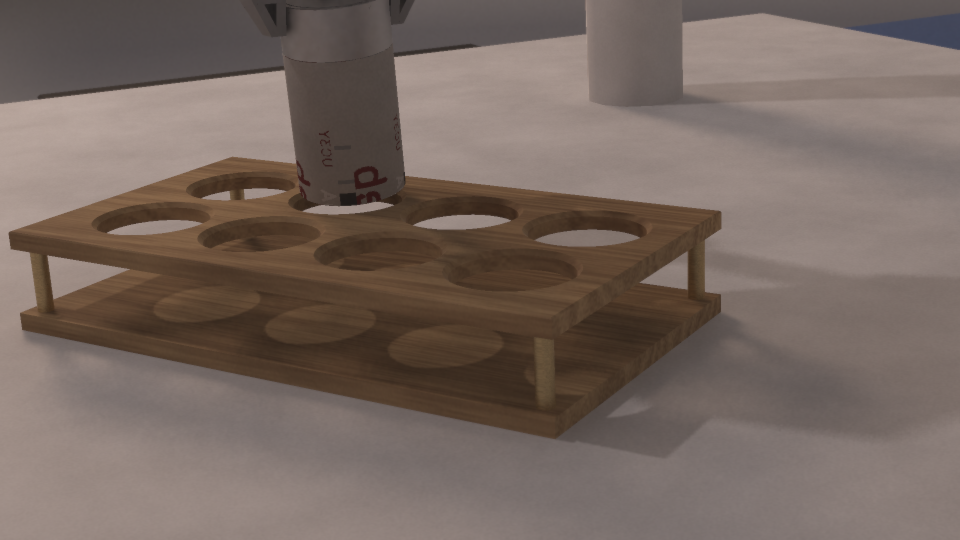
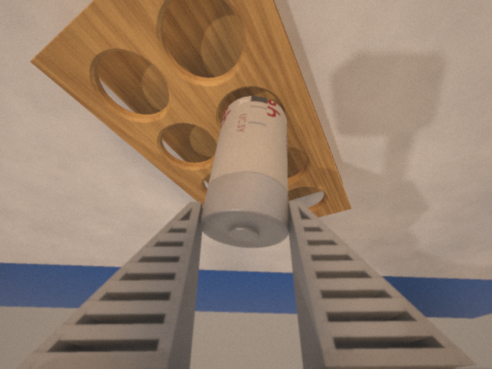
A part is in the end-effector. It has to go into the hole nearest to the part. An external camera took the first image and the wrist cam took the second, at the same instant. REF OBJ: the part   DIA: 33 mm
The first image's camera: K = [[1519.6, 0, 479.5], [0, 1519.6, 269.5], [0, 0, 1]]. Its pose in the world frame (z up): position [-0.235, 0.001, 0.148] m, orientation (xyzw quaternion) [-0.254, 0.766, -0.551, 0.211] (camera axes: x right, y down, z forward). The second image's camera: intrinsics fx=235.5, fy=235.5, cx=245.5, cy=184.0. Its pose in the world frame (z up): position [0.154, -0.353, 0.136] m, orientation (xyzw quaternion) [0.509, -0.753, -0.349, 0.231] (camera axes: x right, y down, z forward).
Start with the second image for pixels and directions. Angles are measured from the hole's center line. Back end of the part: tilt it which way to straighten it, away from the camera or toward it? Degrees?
Toward the camera, 5.1°

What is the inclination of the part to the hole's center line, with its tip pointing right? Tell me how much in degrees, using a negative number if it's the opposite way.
4.8
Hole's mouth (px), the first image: [347, 198]
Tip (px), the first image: [352, 186]
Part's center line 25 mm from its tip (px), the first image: [344, 110]
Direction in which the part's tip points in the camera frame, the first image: [0.07, 0.91, 0.41]
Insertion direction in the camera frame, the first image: [0.04, 0.95, 0.30]
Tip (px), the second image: [254, 123]
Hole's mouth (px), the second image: [250, 119]
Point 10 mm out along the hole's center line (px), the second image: [250, 131]
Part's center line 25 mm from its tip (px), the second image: [250, 159]
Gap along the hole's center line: 3.4 mm
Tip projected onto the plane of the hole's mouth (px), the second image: [254, 119]
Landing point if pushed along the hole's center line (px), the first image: [353, 197]

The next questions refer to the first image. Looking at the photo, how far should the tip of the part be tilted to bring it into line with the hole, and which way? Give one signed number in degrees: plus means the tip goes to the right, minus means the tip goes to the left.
-2.1°

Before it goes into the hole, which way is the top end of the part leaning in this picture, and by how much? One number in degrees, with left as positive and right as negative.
2.1°
